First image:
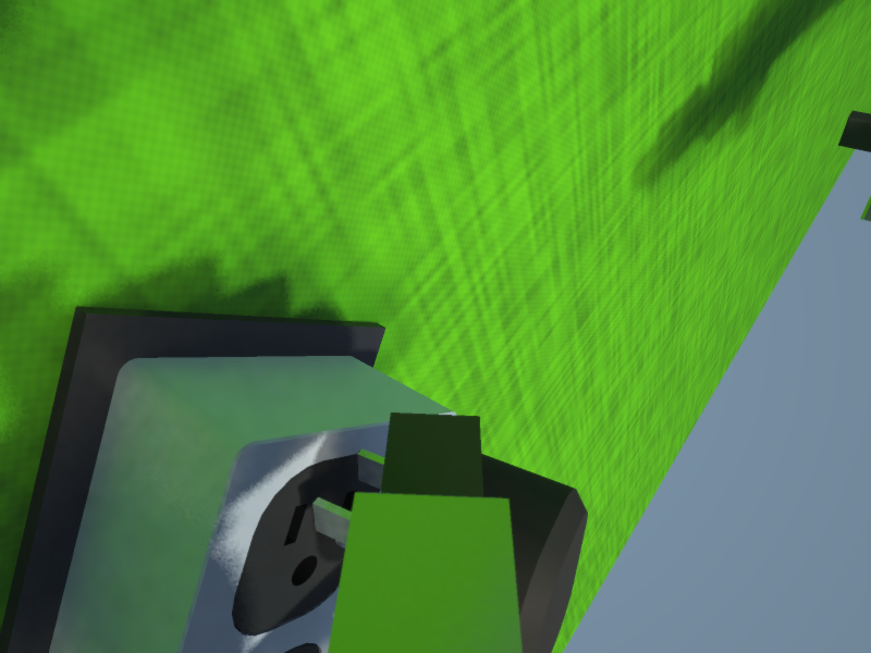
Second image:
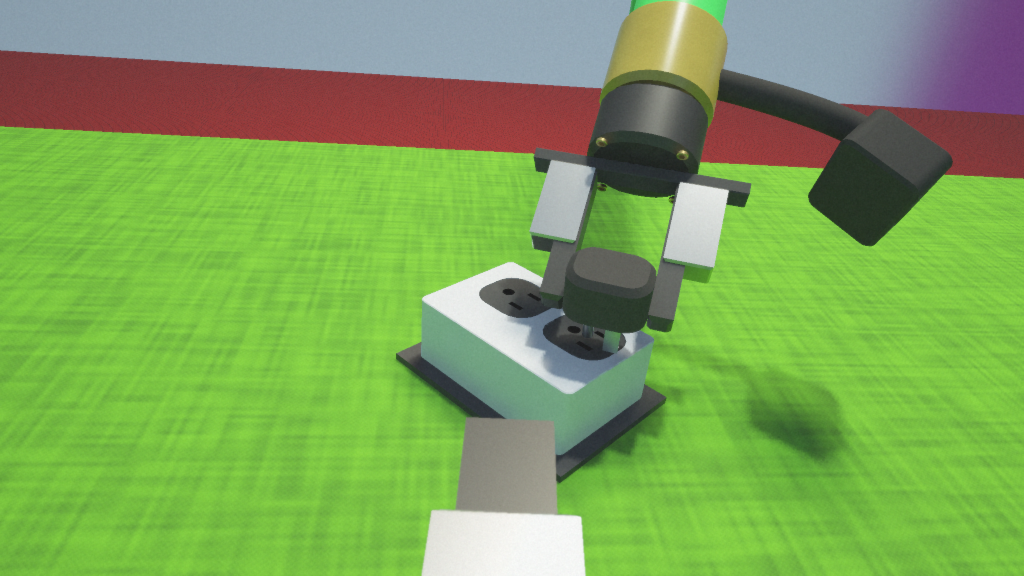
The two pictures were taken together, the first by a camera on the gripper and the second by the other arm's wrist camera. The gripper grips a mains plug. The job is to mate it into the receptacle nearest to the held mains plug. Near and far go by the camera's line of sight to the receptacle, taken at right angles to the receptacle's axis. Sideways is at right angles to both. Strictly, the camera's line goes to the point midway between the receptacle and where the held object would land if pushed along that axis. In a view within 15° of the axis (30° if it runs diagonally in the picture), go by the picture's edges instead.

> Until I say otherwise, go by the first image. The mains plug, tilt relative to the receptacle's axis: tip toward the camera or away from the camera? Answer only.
Toward

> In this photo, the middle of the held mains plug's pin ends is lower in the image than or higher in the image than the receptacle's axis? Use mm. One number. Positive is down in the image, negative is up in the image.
-7.0

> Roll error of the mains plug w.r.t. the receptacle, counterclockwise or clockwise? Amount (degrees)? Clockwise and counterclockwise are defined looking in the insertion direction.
Counterclockwise, 27.4 deg

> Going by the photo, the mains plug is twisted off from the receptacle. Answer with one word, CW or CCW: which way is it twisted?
CCW

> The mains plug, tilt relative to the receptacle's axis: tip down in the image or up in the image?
Down

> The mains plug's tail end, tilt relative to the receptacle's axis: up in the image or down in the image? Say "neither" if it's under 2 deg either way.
Up
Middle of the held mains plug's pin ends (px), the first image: (339, 508)
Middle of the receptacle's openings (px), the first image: (313, 542)
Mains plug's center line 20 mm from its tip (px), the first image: (442, 554)
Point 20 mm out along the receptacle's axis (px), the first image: (397, 607)
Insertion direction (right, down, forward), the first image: [-0.77, -0.36, 0.53]
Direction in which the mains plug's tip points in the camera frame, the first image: [-0.89, -0.27, 0.38]
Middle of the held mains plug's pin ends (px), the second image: (600, 338)
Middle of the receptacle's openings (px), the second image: (584, 335)
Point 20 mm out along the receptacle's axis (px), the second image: (590, 296)
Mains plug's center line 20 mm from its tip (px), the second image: (606, 304)
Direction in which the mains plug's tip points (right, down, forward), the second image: [-0.02, 0.75, 0.66]
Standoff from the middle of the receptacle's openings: 3.1 mm
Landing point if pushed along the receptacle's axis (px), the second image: (599, 344)
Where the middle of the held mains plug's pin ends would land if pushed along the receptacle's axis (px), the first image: (327, 499)
